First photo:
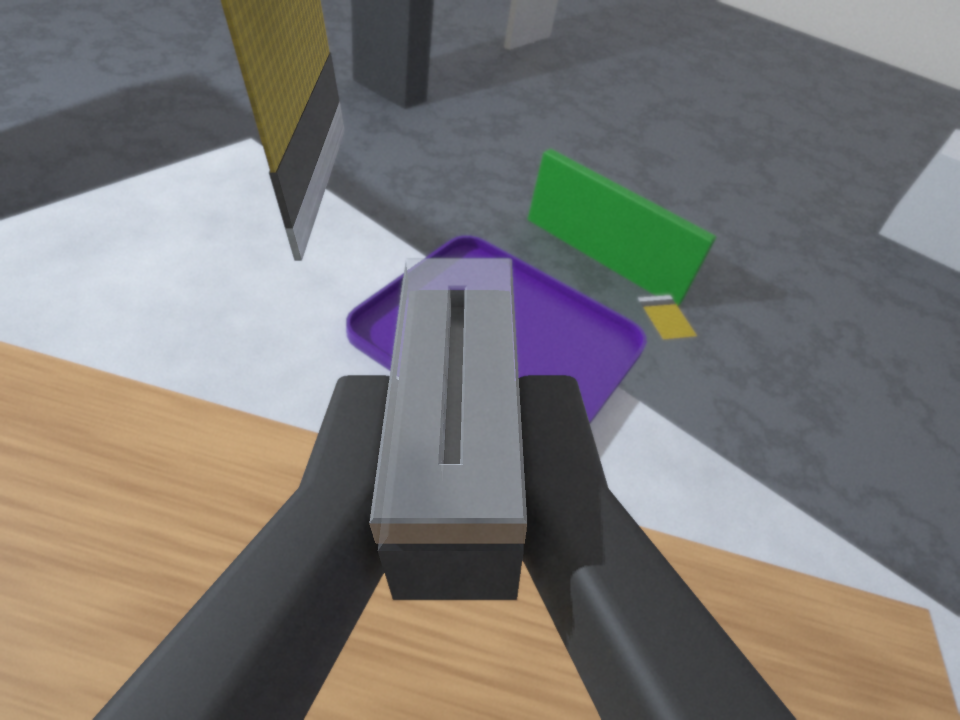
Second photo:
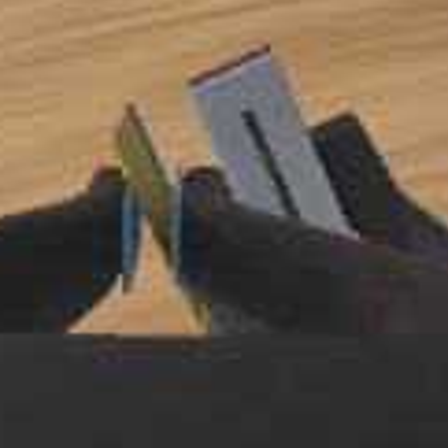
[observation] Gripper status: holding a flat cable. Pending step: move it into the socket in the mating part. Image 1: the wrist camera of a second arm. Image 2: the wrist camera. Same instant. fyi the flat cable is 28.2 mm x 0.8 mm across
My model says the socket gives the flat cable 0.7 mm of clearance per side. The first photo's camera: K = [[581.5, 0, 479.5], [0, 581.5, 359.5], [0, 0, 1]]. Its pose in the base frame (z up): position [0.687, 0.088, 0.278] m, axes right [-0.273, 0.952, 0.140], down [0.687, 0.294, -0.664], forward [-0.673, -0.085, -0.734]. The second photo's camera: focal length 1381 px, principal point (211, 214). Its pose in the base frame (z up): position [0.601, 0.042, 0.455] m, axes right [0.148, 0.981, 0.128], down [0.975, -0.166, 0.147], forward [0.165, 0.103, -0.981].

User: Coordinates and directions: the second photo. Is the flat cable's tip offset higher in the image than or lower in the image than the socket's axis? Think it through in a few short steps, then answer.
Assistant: Tip at (167, 180), socket at (282, 189)
Gap along the axis ≈ 17.7 mm
Pushed straight in, it lands at (170, 161)
Its miss has a component of 27.9 px up in the image
Scale that way ≈ 5.73 px/mm
Offset = 27.9 / 5.73 = 4.9 mm
Answer: higher
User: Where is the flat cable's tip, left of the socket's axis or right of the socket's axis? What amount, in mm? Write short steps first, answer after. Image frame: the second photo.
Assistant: Tip at (167, 180), socket at (282, 189)
Gap along the axis ≈ 17.7 mm
Pushed straight in, it lands at (170, 161)
Its miss has a component of 111.4 px left
Scale that way ≈ 5.82 px/mm
Offset = 111.4 / 5.82 = 19.1 mm
Answer: left, 19.1 mm
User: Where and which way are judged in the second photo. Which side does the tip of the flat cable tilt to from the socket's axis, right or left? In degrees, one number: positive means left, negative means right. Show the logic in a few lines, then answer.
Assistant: Tip at (167, 180)
30 mm back along its center line: (161, 219)
If it were straight, that would be at (161, 219)
The difference has a component of 0.5 px right
At about 7.27 px/mm, that's 0.5 / 7.27 = 0.1 mm
Its back end leans asin(0.1 / 30) = 0° that way
Answer: 0
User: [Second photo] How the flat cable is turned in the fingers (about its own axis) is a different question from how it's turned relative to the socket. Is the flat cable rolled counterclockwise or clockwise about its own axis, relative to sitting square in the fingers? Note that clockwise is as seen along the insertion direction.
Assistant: counterclockwise
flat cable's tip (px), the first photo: (323, 186)
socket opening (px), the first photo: (454, 363)
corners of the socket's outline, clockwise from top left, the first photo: (450, 287), (464, 287), (460, 462), (440, 462)
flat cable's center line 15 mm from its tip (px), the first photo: (293, 53)
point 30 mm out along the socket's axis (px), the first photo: (443, 138)
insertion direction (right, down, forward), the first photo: [0.00, 0.67, 0.74]
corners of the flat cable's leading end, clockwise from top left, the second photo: (129, 103), (133, 101), (205, 255), (201, 257)
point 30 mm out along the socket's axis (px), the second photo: (292, 226)
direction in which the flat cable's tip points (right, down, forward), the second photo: [0.00, -0.20, 0.98]
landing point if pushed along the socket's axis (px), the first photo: (347, 298)
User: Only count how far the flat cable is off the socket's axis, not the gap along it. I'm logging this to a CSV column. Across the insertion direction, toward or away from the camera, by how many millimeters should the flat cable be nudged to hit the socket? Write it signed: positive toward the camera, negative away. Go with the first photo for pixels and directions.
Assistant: 15.1
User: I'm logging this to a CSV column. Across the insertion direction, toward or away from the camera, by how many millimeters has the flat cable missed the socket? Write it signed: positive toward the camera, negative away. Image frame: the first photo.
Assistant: -15.1
